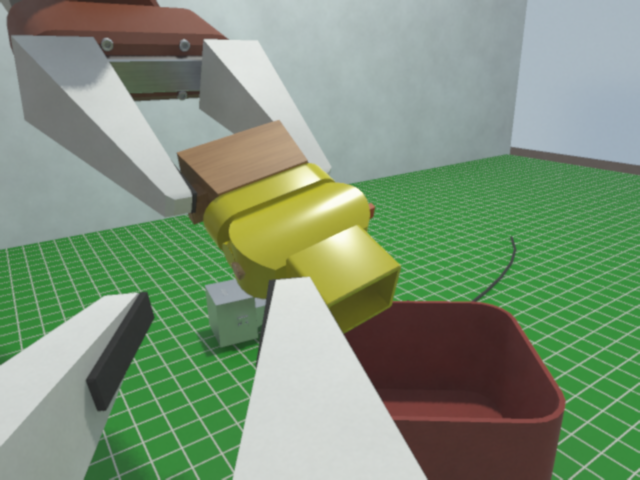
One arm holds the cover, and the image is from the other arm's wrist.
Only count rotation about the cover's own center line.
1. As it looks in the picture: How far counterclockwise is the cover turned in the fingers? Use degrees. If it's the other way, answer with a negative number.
12.8
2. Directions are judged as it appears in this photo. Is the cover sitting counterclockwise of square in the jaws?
yes
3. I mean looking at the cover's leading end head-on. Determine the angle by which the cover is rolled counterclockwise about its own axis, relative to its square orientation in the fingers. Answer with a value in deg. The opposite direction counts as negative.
12.8
